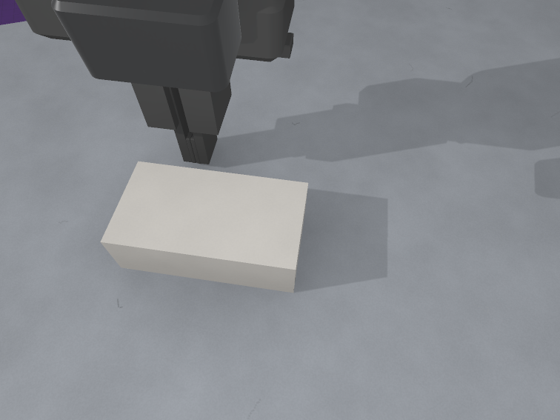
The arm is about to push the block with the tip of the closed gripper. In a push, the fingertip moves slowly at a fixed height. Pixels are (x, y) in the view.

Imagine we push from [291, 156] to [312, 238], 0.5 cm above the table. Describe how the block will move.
It slides, and turns clockwise by about 30° (seen from above).
